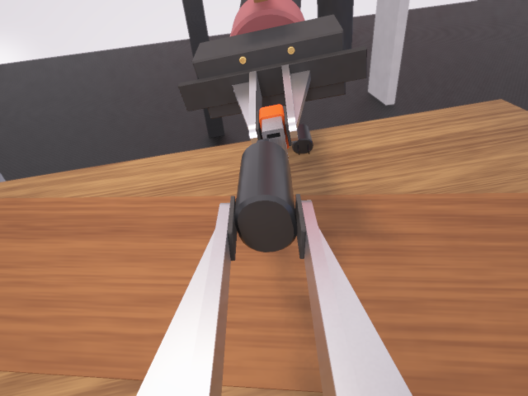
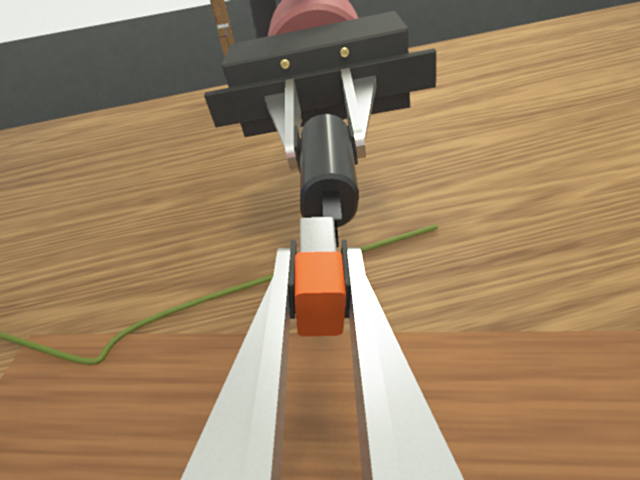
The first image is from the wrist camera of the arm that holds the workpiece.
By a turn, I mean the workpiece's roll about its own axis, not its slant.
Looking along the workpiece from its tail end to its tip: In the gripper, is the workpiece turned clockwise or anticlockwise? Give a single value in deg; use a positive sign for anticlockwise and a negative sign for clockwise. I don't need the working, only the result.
12.1

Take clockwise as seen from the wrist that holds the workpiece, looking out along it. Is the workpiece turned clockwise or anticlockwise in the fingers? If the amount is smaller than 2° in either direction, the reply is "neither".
anticlockwise
